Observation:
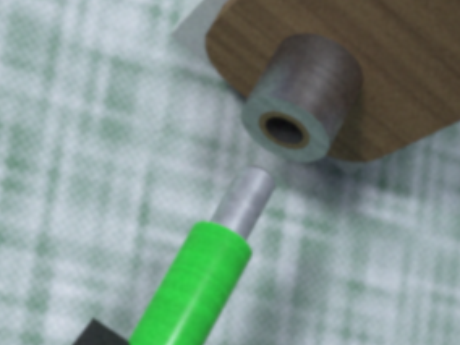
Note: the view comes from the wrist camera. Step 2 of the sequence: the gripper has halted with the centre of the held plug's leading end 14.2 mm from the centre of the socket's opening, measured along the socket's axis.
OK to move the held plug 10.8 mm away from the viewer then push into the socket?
Yes. It's already straight, so go ahead.
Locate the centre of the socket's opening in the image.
(284, 130)
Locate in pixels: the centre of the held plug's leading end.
(259, 174)
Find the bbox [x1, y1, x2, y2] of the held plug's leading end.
[246, 164, 272, 183]
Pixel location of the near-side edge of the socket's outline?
(289, 120)
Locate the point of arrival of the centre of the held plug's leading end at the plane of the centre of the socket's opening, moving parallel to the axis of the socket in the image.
(305, 91)
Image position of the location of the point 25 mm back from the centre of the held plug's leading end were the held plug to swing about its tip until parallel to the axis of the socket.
(172, 331)
